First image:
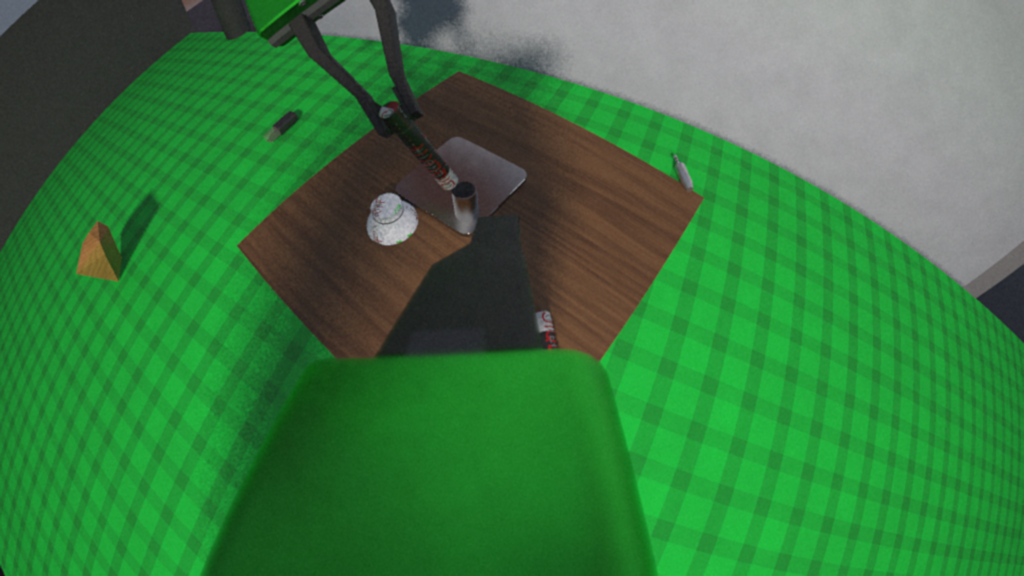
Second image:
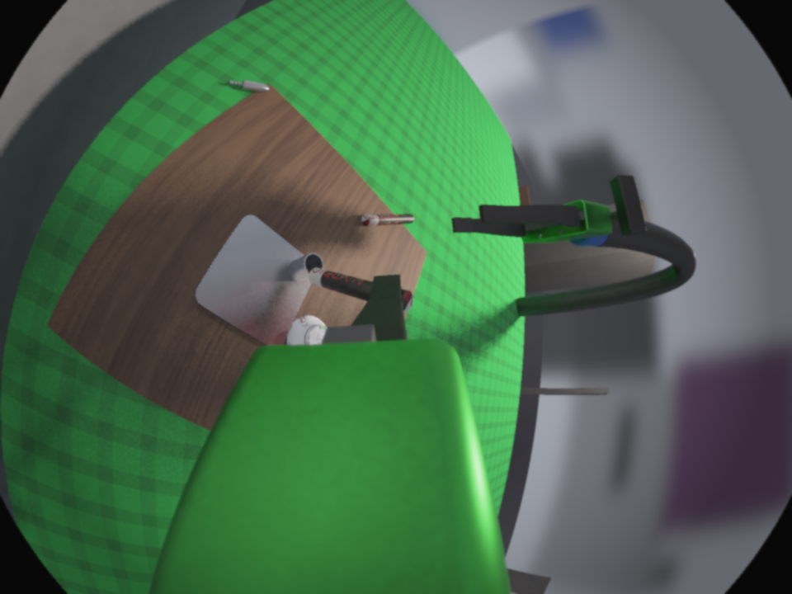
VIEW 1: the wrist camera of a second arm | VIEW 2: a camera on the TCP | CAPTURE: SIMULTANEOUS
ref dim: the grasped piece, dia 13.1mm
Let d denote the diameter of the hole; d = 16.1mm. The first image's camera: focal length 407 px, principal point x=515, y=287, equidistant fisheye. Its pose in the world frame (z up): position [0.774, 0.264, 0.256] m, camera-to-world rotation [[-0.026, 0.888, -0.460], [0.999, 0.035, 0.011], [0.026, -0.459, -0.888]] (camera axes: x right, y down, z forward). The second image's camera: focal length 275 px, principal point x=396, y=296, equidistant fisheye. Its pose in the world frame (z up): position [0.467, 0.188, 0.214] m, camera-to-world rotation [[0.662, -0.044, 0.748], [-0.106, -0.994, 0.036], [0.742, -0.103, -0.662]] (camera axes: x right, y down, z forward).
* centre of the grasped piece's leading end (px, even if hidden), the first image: x=450, y=183
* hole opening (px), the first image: x=464, y=189
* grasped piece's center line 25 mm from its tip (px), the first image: x=434, y=164
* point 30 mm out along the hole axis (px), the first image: x=461, y=160
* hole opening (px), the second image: x=313, y=264
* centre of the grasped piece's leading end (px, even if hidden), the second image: x=314, y=276
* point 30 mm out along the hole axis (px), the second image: x=336, y=255
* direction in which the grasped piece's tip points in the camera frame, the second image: [-0.82, -0.22, 0.53]
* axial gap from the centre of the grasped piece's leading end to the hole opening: 3.7 mm
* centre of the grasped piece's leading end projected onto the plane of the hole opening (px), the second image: x=311, y=276
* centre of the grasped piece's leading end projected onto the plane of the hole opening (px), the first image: x=451, y=186

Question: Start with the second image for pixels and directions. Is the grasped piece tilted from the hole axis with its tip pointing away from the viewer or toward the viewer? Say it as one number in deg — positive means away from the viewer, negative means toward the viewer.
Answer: -2

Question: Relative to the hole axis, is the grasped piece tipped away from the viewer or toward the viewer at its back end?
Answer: away

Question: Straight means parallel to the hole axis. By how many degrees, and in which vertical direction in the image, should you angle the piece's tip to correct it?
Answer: 21° down

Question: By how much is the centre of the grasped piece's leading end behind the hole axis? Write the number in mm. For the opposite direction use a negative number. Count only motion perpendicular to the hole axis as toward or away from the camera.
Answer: -5.6

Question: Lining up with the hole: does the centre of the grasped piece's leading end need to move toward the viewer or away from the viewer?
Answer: away

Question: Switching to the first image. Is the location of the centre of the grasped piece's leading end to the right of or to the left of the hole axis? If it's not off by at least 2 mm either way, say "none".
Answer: left
